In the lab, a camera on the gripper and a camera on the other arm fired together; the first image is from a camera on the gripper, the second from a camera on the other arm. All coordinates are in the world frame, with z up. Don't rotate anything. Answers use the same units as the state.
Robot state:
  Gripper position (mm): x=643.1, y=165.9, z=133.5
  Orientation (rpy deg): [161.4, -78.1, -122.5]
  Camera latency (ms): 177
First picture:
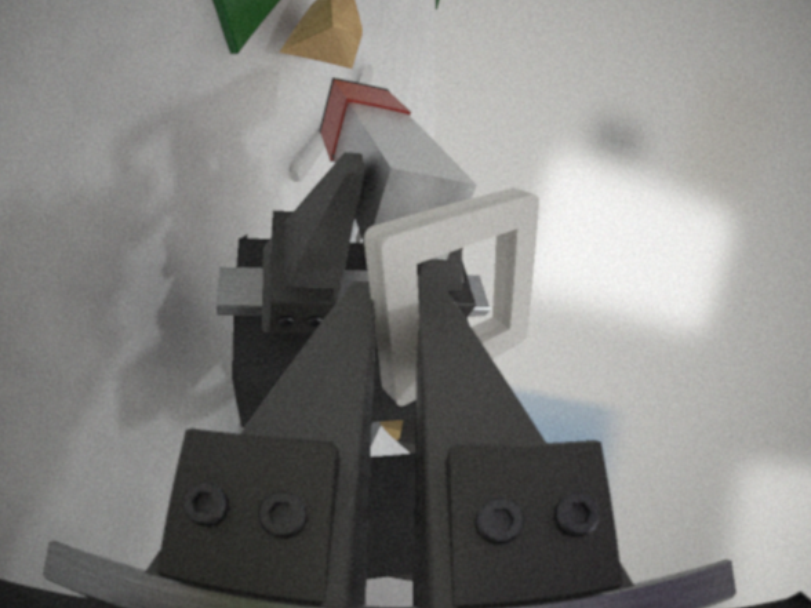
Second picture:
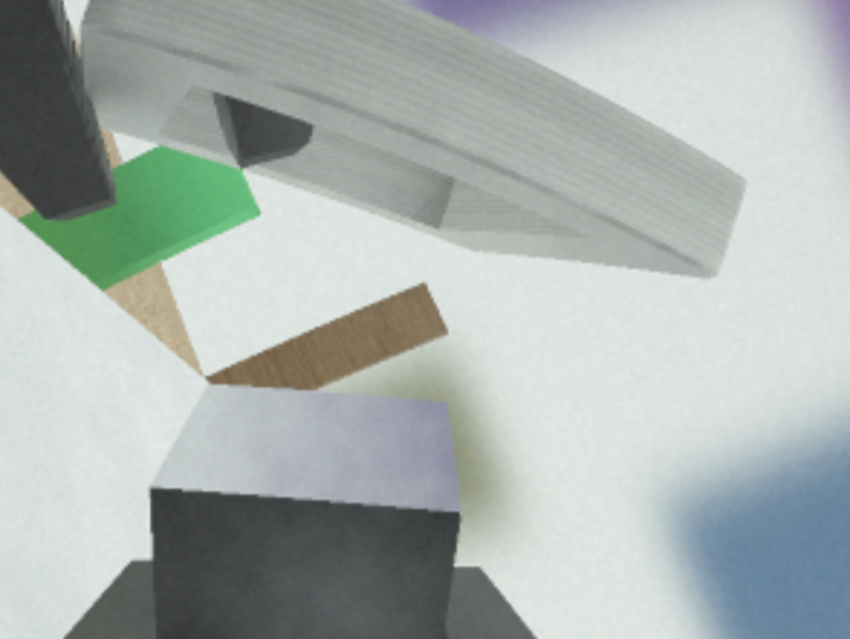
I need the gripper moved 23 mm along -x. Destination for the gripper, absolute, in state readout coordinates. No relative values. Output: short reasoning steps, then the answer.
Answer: Now at x=643.1, y=165.9, z=133.5
Move by x=-23.0, y=0.0, z=0.0
x: 643.1 - 23.0 = 620.1
y: 165.9 + 0.0 = 165.9
z: 133.5 + 0.0 = 133.5
Final answer: x=620.1, y=165.9, z=133.5
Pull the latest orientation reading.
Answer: [161.4, -78.1, -122.5]
